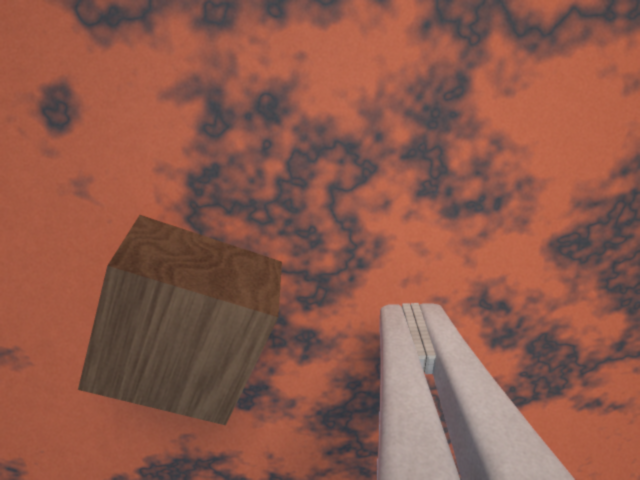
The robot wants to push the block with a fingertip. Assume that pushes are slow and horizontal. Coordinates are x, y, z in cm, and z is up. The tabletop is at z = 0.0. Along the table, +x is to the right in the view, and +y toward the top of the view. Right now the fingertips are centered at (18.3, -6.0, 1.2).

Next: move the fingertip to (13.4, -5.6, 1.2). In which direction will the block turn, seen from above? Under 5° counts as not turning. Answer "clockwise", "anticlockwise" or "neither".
anticlockwise

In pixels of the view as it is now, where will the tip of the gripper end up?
(214, 304)

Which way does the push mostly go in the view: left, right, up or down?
left

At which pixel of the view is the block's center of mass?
(184, 323)
